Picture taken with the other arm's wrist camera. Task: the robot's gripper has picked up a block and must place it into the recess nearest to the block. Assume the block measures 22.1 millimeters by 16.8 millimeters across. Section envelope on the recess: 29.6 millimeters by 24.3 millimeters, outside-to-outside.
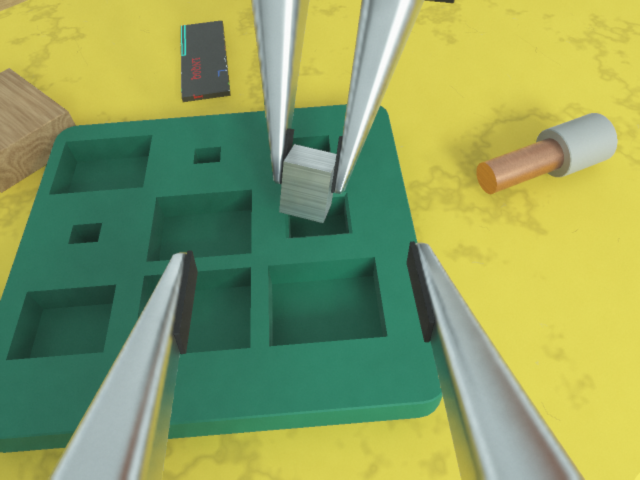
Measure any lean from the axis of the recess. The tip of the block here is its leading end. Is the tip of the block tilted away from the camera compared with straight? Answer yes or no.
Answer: no
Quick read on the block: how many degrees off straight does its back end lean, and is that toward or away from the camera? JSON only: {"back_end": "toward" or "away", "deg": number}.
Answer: {"back_end": "away", "deg": 13}
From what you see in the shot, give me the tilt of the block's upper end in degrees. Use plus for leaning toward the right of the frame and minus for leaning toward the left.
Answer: 10°
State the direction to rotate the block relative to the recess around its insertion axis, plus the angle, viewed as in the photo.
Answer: counterclockwise, 19°
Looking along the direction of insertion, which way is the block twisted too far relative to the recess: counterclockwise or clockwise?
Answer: clockwise
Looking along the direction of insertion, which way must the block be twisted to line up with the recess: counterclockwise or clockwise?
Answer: counterclockwise
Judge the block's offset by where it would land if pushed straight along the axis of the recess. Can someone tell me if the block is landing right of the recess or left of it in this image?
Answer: It's landing left of it.
